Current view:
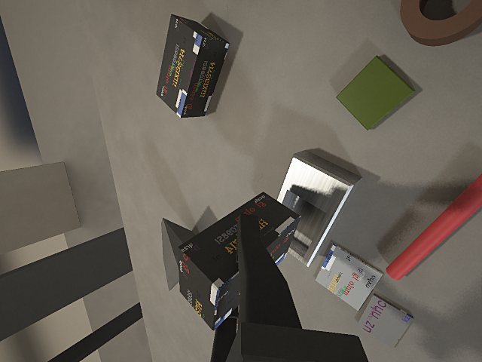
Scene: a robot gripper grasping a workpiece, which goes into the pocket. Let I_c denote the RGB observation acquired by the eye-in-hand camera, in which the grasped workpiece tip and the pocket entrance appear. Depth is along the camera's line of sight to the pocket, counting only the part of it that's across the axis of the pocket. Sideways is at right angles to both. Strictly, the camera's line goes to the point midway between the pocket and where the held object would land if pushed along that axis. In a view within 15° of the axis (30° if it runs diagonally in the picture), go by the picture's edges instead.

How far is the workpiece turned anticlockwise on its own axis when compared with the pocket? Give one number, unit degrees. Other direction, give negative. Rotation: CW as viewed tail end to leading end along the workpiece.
0
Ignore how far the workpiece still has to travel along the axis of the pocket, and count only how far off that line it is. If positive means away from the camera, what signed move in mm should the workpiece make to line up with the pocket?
-1.7 mm
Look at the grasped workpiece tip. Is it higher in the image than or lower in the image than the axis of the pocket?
Higher
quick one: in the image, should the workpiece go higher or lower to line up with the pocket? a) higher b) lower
b
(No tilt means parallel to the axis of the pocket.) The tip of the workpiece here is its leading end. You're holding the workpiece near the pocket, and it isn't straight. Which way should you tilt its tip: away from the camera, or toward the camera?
away
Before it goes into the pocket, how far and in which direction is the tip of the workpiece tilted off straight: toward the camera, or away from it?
9° toward the camera
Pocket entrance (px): (295, 224)
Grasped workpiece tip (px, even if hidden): (275, 224)
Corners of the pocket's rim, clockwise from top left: (287, 189), (326, 213), (303, 257), (270, 233)
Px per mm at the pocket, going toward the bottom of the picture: 1.5
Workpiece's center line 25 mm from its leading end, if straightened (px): (252, 240)
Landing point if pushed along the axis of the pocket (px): (287, 216)
